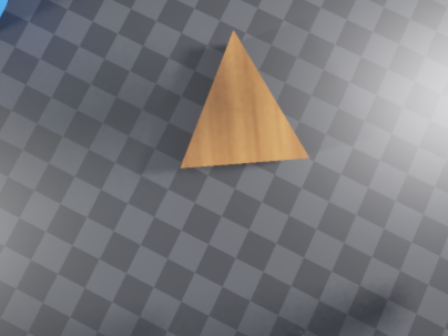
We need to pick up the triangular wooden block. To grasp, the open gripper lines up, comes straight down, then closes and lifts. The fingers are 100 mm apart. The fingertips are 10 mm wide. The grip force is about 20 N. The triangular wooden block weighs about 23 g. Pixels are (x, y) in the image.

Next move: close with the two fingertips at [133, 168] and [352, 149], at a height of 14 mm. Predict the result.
It's held firmly, and lifts cleanly.
